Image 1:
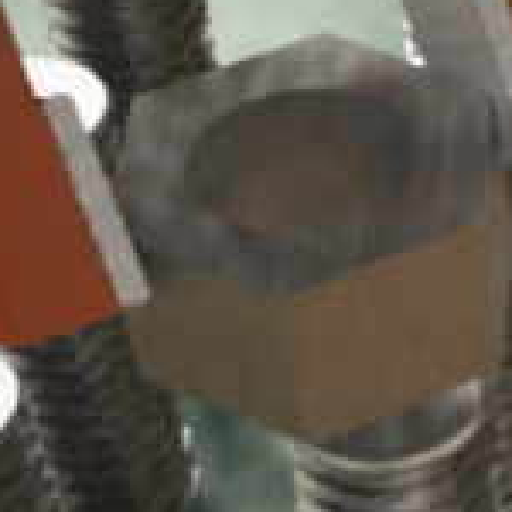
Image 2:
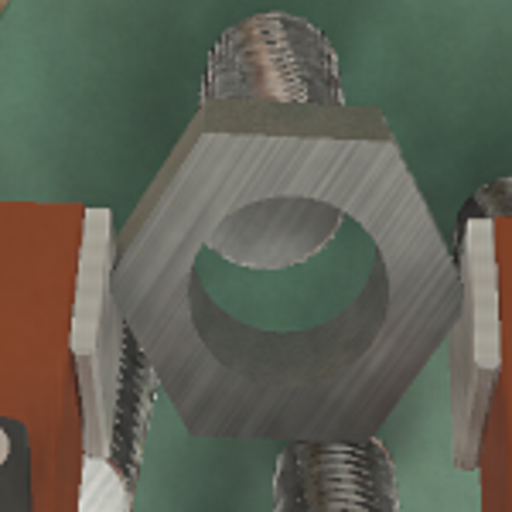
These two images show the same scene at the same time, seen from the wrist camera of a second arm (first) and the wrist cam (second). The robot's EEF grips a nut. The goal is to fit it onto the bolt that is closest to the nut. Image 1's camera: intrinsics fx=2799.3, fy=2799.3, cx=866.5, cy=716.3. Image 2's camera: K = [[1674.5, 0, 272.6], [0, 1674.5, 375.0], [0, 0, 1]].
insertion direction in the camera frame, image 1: [0.00, 0.69, 0.72]
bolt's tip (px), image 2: (265, 191)
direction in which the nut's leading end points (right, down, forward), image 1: [0.01, 0.65, 0.76]
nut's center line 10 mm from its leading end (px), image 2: (287, 280)
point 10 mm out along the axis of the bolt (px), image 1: (367, 290)
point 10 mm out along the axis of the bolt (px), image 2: (262, 225)
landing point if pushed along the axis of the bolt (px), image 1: (346, 388)
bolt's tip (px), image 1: (384, 398)
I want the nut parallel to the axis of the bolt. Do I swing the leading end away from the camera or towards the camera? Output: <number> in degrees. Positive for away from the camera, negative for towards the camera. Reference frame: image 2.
-2
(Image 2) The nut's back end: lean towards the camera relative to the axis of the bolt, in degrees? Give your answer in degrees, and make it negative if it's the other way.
2
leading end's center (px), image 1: (332, 308)
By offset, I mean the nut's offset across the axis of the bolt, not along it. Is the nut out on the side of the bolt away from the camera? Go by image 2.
Yes
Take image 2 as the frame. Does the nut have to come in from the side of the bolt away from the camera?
Yes
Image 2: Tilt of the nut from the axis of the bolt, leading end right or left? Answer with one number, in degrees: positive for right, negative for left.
-2
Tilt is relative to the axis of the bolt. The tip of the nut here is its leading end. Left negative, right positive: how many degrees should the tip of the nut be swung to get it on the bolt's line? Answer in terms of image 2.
2°
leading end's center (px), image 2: (284, 245)
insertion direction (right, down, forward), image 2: [0.02, -0.40, 0.92]
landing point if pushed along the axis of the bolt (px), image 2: (285, 219)
